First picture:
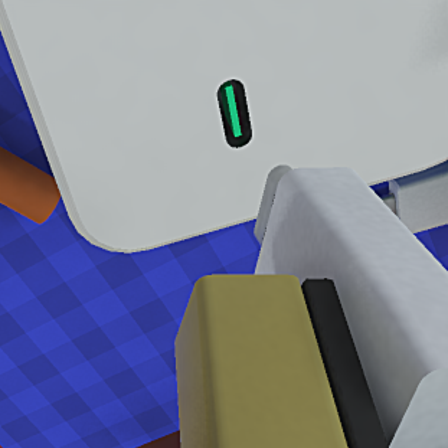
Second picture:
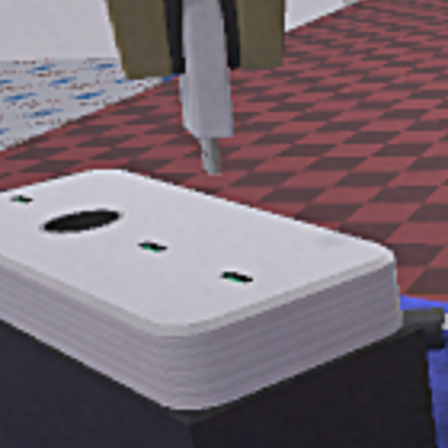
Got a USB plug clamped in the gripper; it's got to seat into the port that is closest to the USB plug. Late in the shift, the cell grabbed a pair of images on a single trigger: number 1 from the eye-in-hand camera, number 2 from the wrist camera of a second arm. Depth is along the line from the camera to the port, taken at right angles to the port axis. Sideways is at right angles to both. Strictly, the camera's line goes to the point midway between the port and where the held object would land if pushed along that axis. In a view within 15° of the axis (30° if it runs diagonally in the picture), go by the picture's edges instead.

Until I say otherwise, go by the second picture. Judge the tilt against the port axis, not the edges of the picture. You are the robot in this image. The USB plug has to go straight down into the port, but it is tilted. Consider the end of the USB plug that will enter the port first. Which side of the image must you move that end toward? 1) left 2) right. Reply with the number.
2
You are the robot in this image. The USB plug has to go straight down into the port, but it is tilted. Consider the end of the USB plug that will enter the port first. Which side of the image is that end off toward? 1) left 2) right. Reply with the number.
1
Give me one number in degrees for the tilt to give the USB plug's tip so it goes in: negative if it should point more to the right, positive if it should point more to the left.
-4°
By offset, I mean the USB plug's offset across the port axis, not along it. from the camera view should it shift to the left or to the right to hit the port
to the right
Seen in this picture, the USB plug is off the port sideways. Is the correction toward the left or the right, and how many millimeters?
Toward the right, 0.6 mm
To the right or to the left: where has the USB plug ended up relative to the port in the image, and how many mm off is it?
To the left, 0.6 mm
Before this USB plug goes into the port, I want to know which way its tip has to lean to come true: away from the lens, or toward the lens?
Away from the lens
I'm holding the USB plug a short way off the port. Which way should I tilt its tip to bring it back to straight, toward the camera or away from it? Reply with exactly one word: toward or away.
away
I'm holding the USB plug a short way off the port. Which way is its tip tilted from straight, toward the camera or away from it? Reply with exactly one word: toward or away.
toward
